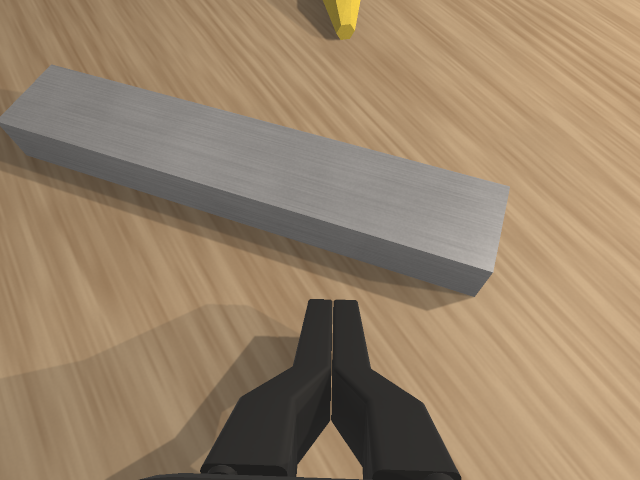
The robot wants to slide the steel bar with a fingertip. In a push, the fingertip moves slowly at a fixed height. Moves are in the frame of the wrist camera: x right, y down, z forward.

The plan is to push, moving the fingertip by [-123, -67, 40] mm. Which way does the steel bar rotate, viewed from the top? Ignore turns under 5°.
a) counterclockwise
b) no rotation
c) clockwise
b

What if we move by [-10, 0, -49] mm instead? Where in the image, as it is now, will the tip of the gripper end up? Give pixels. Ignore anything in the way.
[289, 374]

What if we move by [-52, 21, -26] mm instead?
[124, 430]

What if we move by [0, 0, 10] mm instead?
[331, 318]

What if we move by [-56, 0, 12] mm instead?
[161, 318]

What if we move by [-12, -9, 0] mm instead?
[292, 296]
